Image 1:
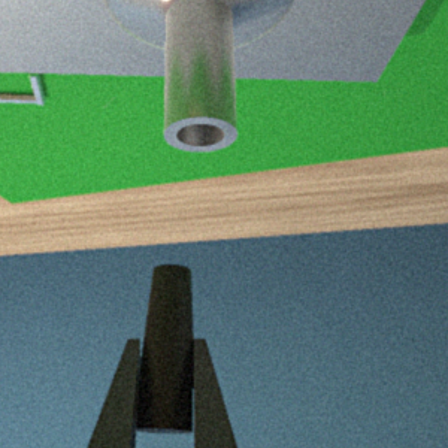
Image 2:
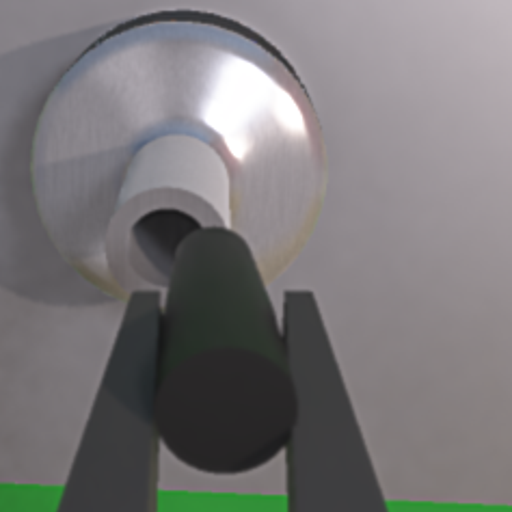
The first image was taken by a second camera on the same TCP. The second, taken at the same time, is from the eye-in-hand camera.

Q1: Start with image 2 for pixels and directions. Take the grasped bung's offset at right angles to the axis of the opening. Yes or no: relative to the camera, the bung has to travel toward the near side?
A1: No
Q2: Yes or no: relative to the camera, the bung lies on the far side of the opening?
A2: No
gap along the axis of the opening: 32.1 mm
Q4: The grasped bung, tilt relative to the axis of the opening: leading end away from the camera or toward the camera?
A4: toward
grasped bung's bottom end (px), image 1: [172, 270]
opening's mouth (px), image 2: [167, 248]
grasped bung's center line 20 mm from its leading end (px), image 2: [219, 336]
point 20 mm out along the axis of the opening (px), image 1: [201, 210]
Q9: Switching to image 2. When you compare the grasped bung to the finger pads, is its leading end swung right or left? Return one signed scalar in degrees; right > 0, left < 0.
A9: -2
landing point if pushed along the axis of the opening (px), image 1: [173, 150]
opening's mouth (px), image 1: [200, 135]
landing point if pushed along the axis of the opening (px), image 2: [215, 193]
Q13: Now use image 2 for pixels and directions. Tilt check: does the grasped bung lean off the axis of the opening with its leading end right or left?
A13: left
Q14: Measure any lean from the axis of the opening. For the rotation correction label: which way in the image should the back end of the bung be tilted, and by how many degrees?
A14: Left, 2°
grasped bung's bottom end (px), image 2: [213, 264]
